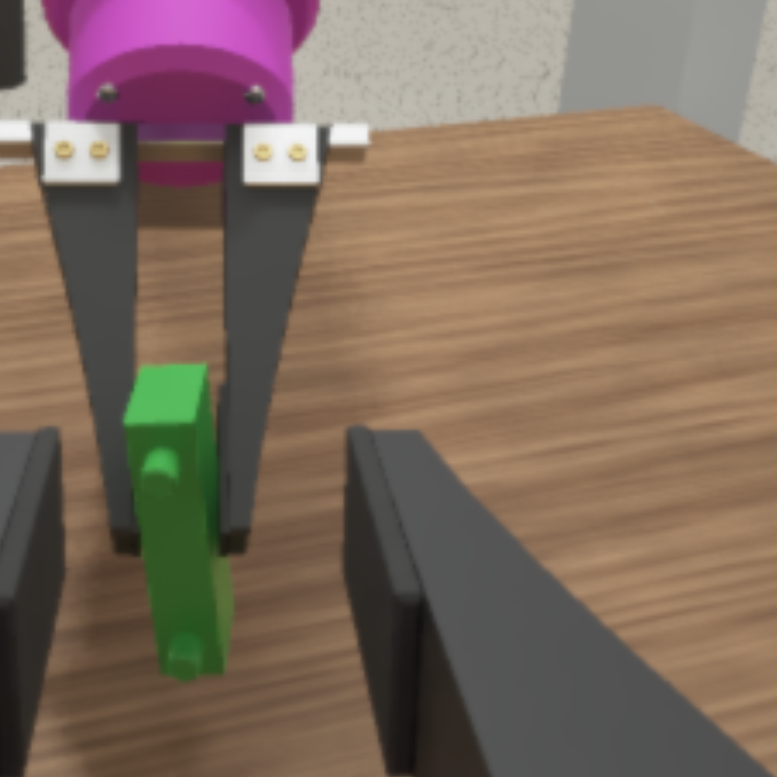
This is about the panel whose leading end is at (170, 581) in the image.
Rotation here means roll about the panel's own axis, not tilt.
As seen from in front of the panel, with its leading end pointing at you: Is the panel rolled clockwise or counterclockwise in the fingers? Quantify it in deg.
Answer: Counterclockwise, 7 degrees
